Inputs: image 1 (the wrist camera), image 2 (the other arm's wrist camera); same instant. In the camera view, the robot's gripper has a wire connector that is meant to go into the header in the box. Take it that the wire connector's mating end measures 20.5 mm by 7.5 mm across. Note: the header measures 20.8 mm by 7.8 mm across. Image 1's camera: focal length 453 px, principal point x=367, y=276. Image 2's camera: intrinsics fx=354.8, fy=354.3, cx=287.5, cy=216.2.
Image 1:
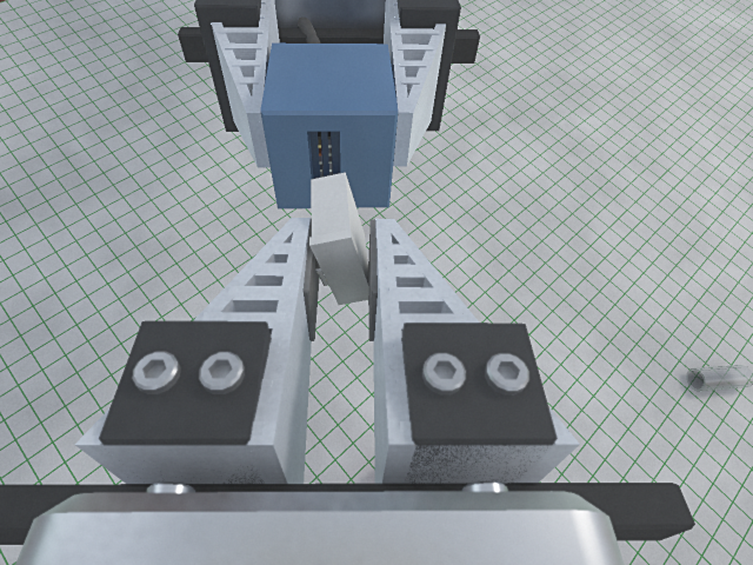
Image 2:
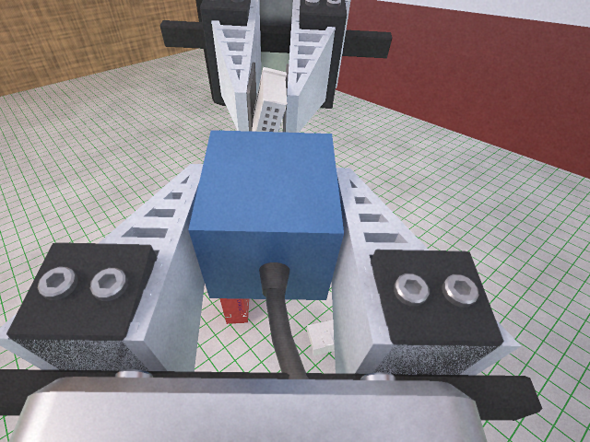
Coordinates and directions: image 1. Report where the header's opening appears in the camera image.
x=325, y=166
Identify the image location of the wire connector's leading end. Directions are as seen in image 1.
x=339, y=208
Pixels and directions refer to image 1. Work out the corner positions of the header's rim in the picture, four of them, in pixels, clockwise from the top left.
x=307, y=131, x=339, y=131, x=341, y=196, x=312, y=197
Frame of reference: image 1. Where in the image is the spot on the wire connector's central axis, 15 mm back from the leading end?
x=343, y=259
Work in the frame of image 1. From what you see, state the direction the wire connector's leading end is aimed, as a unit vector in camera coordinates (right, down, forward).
[-0.08, -0.81, 0.58]
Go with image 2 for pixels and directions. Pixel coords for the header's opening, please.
x=277, y=172
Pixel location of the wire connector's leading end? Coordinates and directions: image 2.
x=267, y=129
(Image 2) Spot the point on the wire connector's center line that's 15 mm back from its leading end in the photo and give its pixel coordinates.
x=267, y=104
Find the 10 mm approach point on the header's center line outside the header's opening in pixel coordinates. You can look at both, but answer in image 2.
x=278, y=150
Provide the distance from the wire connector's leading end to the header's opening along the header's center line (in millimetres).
17.6 mm
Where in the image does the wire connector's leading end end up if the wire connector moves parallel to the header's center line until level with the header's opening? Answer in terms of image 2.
x=265, y=167
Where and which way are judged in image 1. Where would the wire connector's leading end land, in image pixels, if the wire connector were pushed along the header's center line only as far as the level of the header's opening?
x=339, y=159
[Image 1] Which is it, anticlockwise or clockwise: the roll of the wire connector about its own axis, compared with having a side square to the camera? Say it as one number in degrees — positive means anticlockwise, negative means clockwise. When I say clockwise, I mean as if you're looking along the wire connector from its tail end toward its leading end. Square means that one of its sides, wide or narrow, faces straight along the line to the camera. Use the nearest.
11.3
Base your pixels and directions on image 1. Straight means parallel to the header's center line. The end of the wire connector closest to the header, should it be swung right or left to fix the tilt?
It should be swung right.
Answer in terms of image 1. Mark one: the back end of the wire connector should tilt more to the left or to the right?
left
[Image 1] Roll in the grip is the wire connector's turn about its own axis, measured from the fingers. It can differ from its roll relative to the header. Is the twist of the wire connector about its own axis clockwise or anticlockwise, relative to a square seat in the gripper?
anticlockwise
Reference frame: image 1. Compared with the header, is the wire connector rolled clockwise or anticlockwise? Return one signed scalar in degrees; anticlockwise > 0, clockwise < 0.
13.0
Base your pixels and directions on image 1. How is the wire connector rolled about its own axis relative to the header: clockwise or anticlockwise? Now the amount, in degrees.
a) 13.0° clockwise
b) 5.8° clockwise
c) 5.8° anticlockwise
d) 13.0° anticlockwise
d
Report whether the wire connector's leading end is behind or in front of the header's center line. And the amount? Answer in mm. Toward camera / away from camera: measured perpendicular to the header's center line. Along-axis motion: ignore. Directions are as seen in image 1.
in front, 2.3 mm
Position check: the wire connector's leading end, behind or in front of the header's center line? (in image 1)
in front
